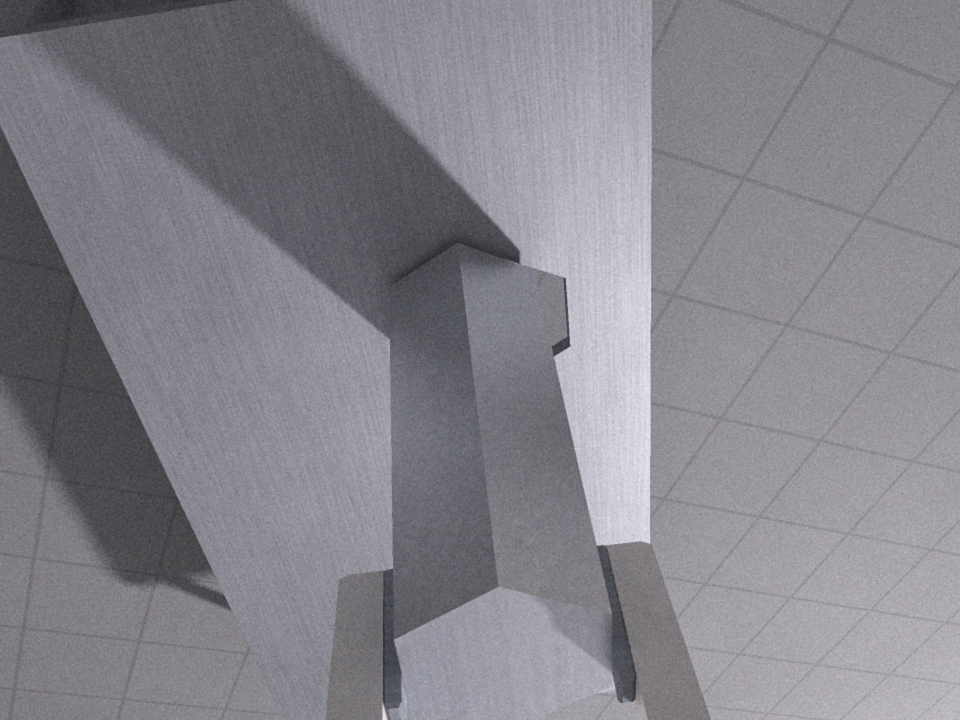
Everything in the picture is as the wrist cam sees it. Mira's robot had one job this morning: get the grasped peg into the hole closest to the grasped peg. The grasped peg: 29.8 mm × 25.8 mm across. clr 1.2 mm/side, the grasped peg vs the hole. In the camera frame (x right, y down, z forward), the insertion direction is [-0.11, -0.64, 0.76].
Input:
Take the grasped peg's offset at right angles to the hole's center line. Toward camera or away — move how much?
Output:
5.3 mm away from the camera.
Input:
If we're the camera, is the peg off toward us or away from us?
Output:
toward us
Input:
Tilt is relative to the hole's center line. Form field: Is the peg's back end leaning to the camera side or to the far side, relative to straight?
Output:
The back end leans 1.8° to the camera side.
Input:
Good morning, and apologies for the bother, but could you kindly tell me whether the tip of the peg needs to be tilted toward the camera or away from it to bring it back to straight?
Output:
Toward
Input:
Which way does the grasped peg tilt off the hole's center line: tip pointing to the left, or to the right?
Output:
right
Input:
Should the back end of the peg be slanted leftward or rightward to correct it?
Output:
It should be slanted rightward.
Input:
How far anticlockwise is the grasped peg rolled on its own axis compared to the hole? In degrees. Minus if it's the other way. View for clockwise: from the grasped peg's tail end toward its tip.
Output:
-1.8
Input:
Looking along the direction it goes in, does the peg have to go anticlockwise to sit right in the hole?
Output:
Yes
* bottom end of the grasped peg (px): (465, 312)
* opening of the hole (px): (493, 325)
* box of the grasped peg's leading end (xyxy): [390, 246, 537, 373]
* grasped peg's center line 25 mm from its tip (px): (476, 402)
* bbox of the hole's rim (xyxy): [413, 256, 569, 386]
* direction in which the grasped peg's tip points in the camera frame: [-0.08, -0.63, 0.78]
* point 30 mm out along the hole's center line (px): (516, 437)
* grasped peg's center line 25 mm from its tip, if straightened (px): (481, 405)
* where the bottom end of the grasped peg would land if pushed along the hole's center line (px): (464, 307)
